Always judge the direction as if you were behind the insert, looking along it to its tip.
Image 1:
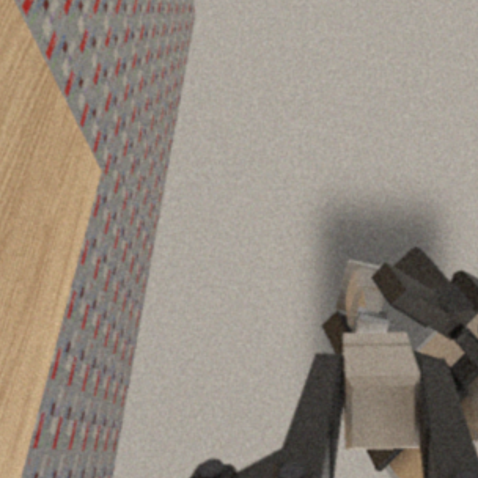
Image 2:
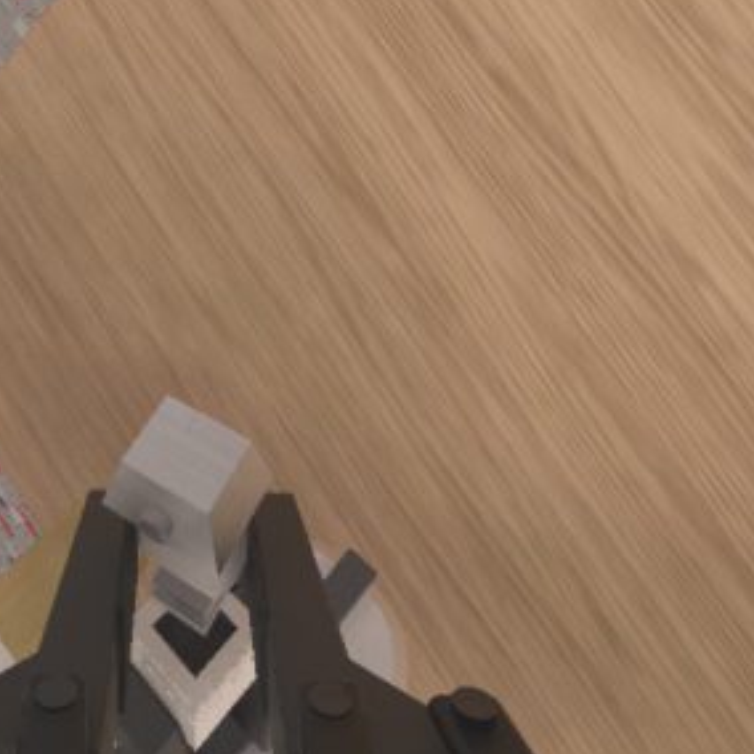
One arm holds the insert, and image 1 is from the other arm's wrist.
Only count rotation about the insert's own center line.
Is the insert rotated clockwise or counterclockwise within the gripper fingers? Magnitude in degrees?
32° clockwise
